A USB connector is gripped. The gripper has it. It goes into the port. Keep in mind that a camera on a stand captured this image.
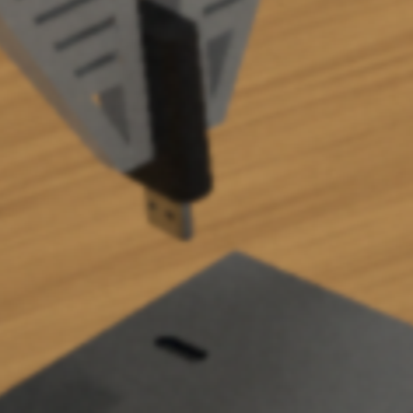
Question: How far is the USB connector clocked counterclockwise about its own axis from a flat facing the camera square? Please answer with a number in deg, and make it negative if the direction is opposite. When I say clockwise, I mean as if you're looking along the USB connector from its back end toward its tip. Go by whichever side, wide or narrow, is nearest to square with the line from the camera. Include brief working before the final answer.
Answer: Across its tip, its midline runs from [163, 233] to [178, 226]
Square to the camera, that would run from [161, 230] to [181, 228]
So it's rolled about 35° counterclockwise
=> 35
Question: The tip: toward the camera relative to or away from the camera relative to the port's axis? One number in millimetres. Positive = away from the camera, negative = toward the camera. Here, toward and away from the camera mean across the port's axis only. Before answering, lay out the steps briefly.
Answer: Tip at [171, 229], port at [180, 348]
Gap along the axis ≈ 17.8 mm
Pushed straight in, it lands at [186, 349]
Its miss has a component of 1.2 px toward the camera
Scale that way ≈ 4.17 px/mm
Offset = 1.2 / 4.17 = 0.3 mm
=> -0.3
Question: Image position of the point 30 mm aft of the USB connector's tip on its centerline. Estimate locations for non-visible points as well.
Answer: [149, 18]
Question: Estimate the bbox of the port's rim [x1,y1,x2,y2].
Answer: [153, 335, 208, 362]
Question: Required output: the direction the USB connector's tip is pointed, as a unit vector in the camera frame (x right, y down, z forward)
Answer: [0.06, 0.90, 0.43]
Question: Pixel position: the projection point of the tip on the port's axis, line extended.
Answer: [165, 229]
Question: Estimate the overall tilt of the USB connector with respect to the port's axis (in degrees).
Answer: 1°
